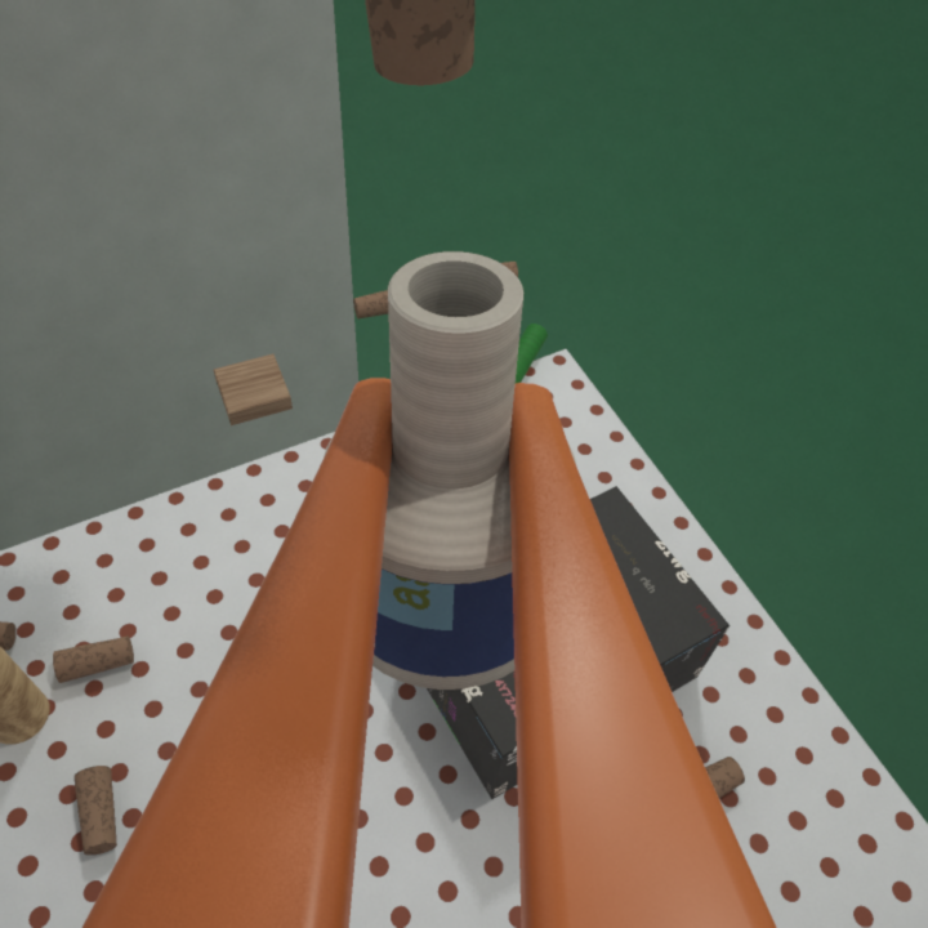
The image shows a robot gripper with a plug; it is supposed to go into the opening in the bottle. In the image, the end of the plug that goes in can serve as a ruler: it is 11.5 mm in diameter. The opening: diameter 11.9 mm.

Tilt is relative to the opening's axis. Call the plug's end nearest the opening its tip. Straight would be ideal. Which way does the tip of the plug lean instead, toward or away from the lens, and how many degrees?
Away from the lens, 2°
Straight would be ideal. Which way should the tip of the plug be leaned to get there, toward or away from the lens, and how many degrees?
Toward the lens, 2°
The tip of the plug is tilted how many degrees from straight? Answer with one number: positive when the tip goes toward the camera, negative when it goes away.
-2°
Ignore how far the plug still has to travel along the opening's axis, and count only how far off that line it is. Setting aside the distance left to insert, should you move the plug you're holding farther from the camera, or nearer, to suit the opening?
Nearer
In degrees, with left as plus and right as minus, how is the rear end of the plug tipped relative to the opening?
+3°
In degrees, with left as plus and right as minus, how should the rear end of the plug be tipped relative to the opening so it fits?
-3°
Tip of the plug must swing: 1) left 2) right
1
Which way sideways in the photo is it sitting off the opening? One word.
left
